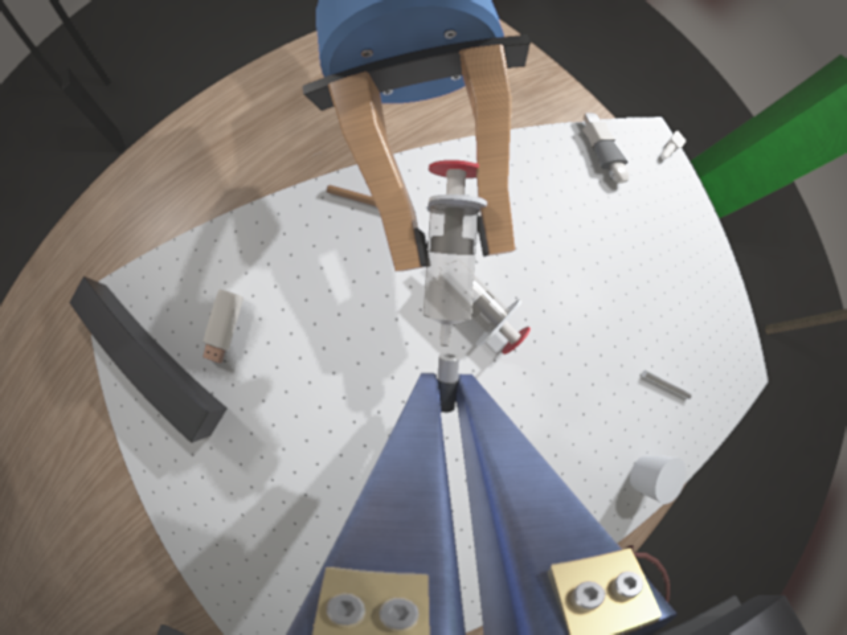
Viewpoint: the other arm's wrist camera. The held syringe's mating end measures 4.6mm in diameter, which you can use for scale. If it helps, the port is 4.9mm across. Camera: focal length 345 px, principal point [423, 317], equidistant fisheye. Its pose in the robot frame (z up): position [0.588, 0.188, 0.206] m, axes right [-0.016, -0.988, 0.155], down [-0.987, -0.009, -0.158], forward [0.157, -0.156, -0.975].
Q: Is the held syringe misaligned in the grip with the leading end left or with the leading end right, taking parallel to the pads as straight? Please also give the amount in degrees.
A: 14.2° left
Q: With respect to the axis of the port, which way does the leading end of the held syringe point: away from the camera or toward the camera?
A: toward
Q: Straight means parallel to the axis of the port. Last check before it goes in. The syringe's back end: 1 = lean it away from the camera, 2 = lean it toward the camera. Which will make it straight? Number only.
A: 2
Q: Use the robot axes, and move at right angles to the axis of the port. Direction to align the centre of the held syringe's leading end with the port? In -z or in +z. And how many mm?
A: 0.2 mm +z
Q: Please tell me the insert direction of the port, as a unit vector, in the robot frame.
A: [-0.92, 0.00, -0.39]
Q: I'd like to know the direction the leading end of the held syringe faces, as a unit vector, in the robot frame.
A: [-0.95, 0.04, -0.31]
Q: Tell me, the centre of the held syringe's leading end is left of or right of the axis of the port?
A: left
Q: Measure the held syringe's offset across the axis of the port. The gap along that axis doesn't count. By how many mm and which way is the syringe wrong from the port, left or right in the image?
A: 2.1 mm left
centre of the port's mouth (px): [449, 356]
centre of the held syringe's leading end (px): [444, 345]
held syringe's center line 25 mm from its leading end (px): [449, 282]
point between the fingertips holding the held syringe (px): [455, 261]
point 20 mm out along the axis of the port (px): [452, 307]
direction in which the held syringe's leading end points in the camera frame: [-0.07, 0.99, 0.14]
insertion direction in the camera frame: [-0.05, 0.97, 0.23]
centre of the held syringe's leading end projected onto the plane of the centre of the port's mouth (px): [443, 355]
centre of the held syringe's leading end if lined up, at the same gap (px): [449, 345]
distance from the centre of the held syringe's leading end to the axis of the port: 2.1 mm
